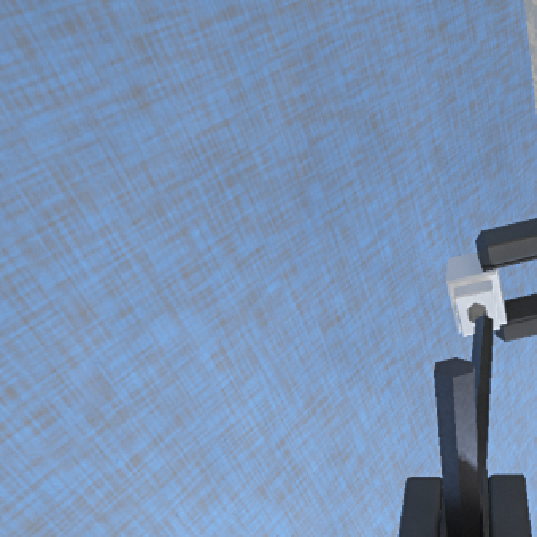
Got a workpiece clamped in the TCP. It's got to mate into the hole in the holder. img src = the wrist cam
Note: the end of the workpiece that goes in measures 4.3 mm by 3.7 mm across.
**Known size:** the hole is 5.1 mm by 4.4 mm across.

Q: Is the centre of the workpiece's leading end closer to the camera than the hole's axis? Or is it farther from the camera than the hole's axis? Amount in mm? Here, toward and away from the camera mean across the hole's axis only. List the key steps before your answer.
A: Tip at [484, 323], hole at [477, 313]
Gap along the axis ≈ 11.2 mm
Pushed straight in, it lands at [483, 304]
Its miss has a component of 9.5 px closer to the camera
Scale that way ≈ 4.49 px/mm
Offset = 9.5 / 4.49 = 2.1 mm
So: 2.1 mm closer

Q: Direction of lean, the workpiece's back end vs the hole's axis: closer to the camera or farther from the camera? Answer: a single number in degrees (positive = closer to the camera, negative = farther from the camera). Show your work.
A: If it were straight, the workpiece would be seen about 22° from end-on
It's seen about 22° from end-on
Its back end leans 22 - 22 = 0°
So: 0

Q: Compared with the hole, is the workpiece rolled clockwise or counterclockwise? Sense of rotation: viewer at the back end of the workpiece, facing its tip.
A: clockwise
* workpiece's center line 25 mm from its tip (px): [480, 380]
